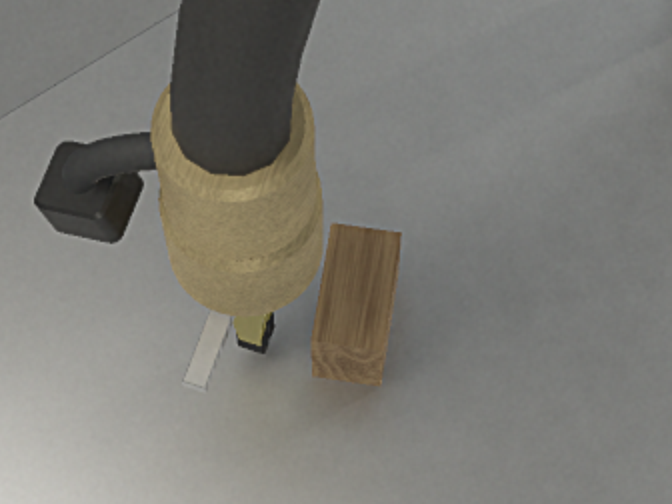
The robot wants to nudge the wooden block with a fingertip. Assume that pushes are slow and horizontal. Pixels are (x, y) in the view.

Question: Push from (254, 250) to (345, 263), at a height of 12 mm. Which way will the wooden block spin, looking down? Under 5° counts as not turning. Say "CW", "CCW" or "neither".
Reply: CW
